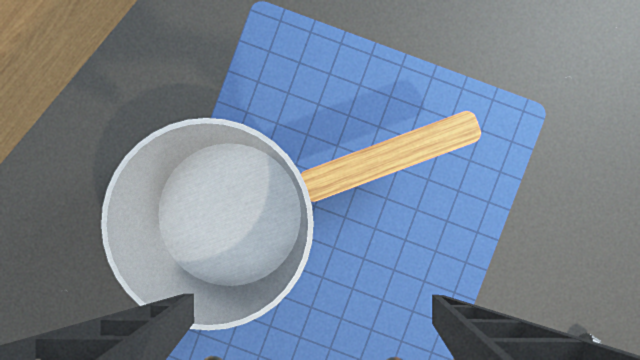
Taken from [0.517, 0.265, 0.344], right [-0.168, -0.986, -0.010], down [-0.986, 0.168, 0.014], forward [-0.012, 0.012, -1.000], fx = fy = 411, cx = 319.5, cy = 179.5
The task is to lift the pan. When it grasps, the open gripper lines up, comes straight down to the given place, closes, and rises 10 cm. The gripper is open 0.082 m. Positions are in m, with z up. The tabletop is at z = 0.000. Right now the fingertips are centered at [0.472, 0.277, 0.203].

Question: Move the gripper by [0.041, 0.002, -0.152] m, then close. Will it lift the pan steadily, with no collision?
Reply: No

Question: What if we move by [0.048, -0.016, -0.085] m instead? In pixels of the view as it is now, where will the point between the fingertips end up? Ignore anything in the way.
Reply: [330, 167]

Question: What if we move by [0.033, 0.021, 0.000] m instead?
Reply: [237, 225]

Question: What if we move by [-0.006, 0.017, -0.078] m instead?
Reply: [287, 278]

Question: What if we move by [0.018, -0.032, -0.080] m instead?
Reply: [369, 217]

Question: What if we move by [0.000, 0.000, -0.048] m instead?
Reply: [315, 274]

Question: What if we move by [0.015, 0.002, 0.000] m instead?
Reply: [298, 265]

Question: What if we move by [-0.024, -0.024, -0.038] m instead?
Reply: [378, 325]
